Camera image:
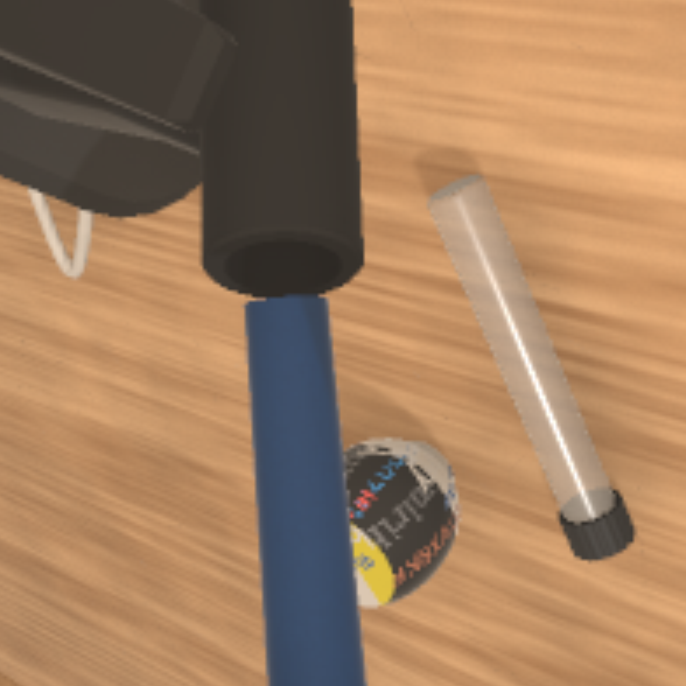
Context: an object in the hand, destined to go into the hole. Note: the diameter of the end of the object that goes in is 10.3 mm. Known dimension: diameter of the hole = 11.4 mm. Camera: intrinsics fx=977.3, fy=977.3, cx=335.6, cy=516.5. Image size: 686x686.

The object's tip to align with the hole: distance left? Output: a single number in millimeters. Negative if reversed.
0.2

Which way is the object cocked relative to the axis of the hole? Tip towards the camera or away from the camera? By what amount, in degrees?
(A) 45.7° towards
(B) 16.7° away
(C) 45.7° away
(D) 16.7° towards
D

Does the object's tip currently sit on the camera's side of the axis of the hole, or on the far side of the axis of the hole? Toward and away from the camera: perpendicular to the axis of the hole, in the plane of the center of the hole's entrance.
far side

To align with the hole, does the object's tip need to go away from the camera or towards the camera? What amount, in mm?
towards, 3.1 mm

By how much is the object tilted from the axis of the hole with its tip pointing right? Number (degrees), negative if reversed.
-3.0

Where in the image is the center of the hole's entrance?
[283, 267]

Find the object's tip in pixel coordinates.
[285, 301]

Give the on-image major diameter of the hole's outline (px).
119 px

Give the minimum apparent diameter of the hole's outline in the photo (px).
52 px

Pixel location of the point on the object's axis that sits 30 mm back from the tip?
[310, 602]

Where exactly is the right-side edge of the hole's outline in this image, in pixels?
[342, 266]

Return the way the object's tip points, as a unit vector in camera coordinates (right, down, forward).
[-0.08, -0.99, -0.11]

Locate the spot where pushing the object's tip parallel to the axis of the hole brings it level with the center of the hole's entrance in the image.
[285, 281]
